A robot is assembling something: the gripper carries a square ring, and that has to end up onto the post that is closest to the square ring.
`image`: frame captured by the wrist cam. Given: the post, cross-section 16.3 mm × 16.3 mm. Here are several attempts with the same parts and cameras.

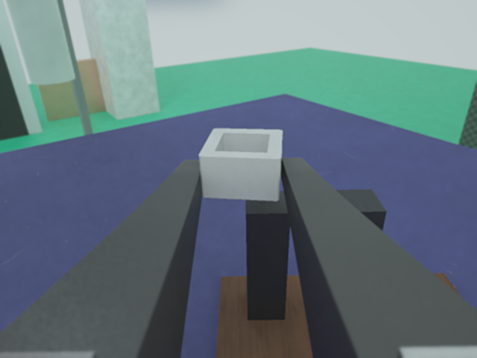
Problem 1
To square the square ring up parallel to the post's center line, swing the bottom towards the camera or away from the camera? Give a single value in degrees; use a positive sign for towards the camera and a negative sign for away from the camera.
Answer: 0
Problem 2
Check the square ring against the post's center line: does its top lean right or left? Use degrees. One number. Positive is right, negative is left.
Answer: 0

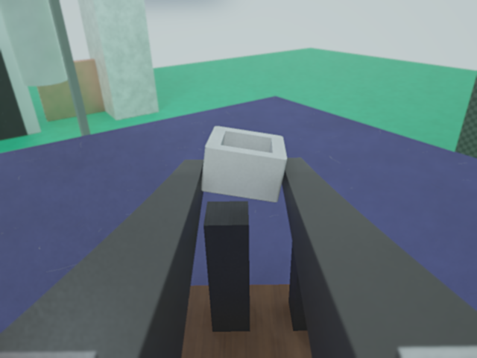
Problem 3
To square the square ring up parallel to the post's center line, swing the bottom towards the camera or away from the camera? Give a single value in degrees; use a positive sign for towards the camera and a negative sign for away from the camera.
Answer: -4
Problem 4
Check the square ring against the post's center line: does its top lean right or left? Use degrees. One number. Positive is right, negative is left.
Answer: +9

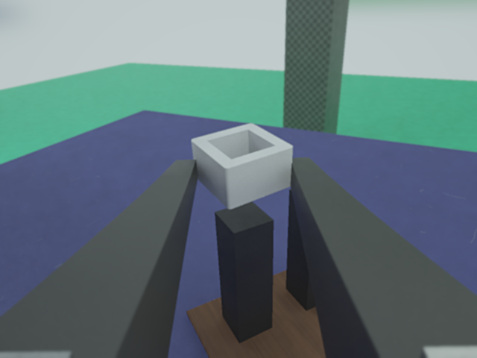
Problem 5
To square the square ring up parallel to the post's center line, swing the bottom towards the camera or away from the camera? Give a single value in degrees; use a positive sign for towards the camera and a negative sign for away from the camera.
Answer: +4
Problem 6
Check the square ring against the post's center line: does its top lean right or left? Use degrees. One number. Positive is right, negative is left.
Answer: 0

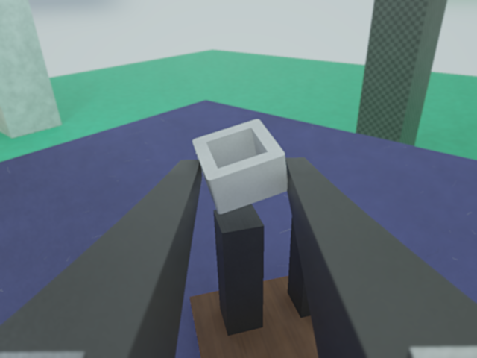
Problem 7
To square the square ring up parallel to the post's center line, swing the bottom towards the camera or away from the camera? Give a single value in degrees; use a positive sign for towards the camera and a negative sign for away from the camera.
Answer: +12
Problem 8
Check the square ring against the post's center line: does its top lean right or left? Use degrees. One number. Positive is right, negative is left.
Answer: -9

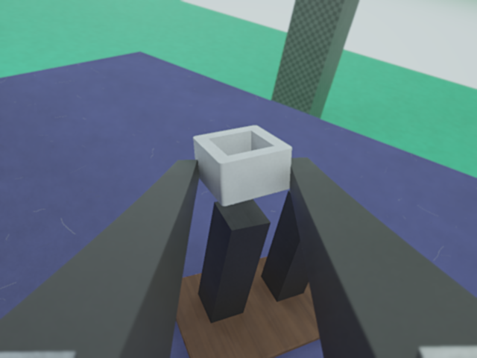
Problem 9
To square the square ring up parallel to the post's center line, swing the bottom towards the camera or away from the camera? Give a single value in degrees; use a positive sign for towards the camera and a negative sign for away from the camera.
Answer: -5
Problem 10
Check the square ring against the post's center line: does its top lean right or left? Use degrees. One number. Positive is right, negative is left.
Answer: -12

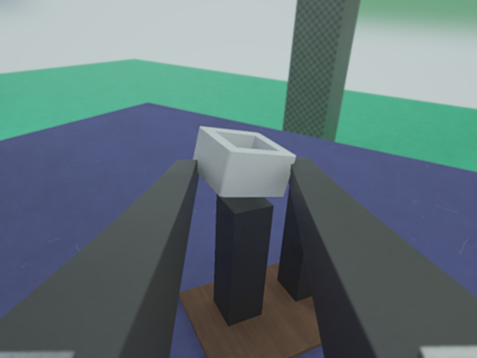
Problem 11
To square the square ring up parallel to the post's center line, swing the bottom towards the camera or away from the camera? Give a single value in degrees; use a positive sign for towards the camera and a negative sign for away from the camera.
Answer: -6
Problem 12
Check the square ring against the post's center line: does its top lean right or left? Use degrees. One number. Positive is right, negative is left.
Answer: +10

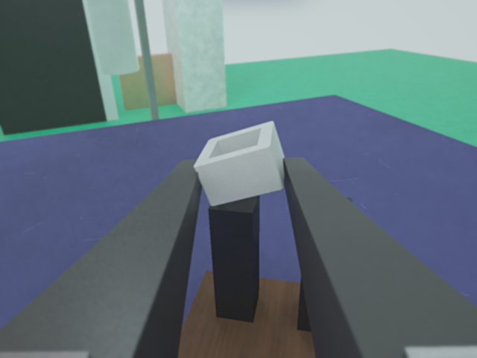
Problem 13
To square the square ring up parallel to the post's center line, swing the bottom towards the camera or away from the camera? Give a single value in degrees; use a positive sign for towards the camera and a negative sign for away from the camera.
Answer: -3
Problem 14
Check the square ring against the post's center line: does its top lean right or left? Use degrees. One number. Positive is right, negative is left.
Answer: -18

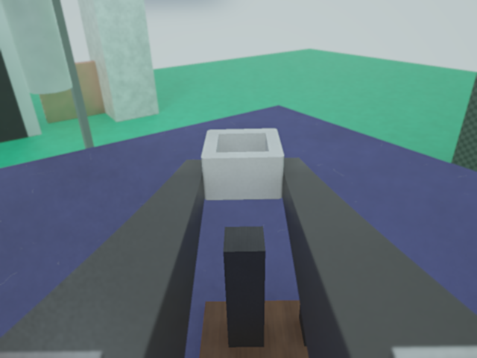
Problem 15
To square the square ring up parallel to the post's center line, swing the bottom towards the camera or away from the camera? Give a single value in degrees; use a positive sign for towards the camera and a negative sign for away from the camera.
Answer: 0
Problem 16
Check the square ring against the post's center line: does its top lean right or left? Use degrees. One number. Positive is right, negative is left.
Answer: 0
